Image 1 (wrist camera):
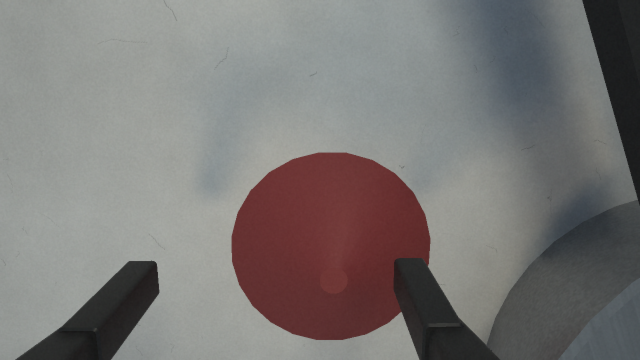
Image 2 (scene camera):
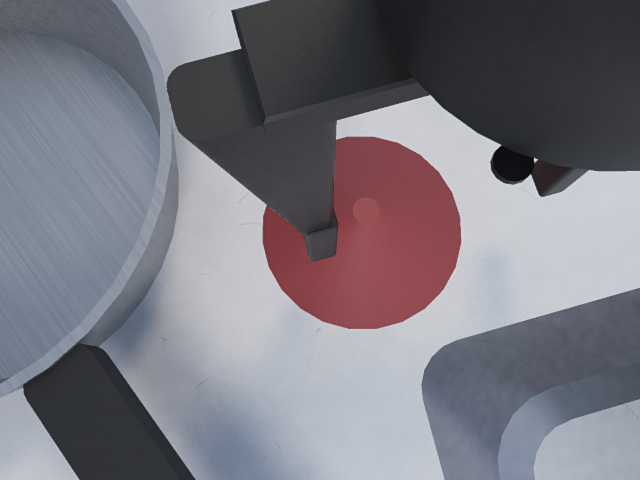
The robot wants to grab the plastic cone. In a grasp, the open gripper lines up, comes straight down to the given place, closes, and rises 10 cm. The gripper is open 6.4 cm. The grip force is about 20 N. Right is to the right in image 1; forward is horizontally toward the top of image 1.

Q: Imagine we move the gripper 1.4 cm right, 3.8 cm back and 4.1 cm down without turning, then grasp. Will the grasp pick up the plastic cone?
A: No.

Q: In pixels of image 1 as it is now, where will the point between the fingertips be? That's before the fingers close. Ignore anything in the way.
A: [323, 324]

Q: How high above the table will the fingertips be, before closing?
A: 0.8 cm

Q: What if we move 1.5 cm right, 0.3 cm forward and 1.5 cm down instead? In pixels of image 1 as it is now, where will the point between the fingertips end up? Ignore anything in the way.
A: [328, 246]

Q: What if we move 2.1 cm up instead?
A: [268, 315]

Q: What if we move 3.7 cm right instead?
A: [412, 275]

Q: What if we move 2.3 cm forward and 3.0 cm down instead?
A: [282, 171]

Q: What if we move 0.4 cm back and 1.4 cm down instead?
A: [280, 269]
